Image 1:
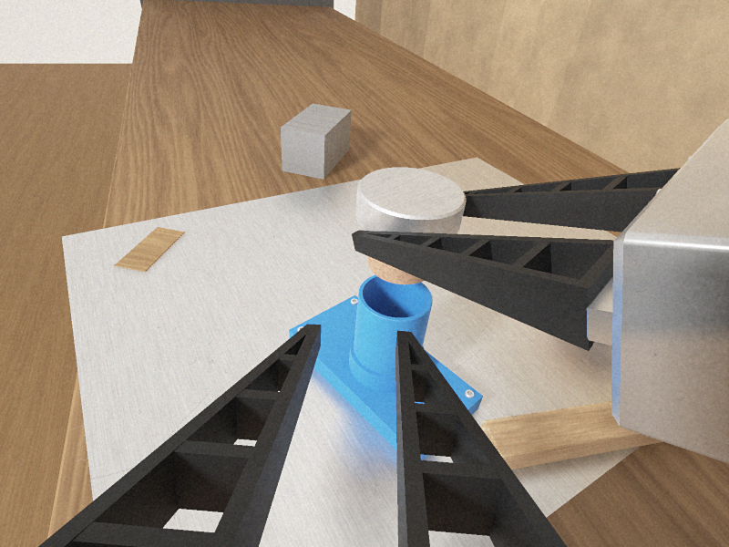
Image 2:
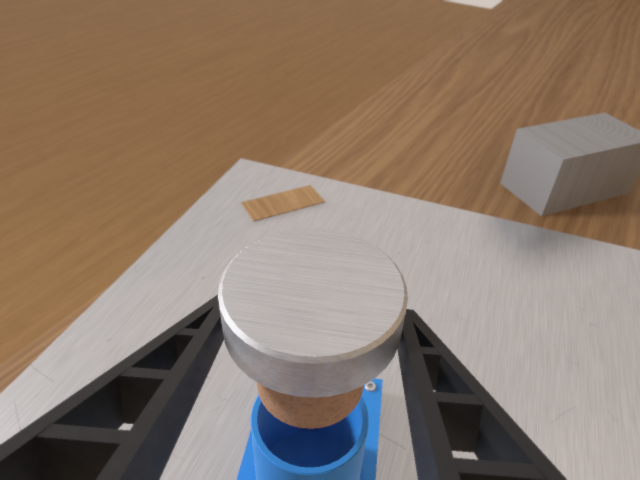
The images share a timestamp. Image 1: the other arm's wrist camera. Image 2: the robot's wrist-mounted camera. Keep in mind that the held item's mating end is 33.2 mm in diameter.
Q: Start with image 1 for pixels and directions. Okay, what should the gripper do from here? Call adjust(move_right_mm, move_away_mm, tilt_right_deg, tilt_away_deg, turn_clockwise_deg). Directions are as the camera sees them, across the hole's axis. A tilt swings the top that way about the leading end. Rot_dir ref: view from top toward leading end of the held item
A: adjust(0.0, 0.3, 0, 0, 0)
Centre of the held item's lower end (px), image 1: (400, 263)
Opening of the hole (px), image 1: (395, 294)
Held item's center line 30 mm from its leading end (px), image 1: (409, 209)
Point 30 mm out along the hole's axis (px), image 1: (403, 245)
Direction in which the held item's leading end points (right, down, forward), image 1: [-0.08, 0.79, 0.61]
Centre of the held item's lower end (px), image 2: (310, 379)
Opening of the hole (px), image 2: (310, 415)
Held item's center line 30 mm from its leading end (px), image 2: (312, 309)
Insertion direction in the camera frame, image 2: [-0.04, 0.78, 0.63]
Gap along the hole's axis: 20 mm
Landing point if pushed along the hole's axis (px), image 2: (309, 416)
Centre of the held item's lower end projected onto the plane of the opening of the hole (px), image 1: (395, 295)
